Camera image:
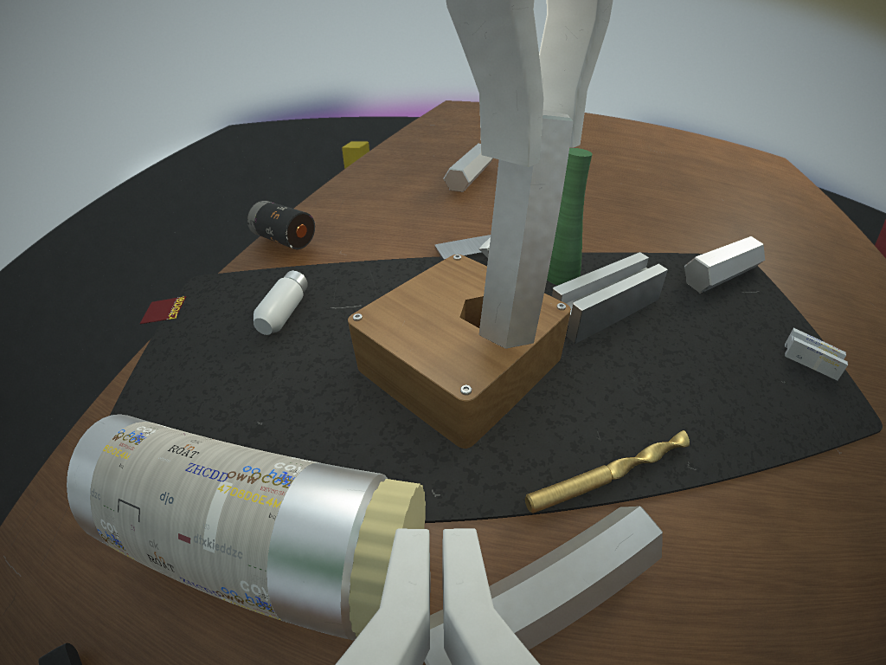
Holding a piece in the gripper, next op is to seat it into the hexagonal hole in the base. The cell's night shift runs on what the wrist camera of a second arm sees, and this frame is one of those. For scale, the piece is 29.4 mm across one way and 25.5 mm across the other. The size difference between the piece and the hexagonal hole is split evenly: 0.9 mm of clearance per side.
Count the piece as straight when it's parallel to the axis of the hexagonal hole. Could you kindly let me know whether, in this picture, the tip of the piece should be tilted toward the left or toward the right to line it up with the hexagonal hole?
The tip should be tilted toward the right.
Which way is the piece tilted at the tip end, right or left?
Left
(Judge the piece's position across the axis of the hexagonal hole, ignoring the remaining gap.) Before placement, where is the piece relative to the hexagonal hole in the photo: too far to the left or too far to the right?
It's too far to the right.
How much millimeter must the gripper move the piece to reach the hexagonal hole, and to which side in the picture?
10.2 mm to the left
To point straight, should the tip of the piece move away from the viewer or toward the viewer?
away
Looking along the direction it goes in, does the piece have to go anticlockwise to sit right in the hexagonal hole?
No
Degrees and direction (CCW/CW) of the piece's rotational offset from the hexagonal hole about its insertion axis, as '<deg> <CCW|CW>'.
3 CCW
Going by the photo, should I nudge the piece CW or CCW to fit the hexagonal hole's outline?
Nudge it 3° CW.
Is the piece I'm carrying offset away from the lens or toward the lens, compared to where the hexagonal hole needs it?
It's offset toward the lens.
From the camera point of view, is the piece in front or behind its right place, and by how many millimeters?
In front, 25.1 mm
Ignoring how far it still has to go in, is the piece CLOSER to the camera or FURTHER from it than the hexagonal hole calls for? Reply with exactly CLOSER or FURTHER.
CLOSER
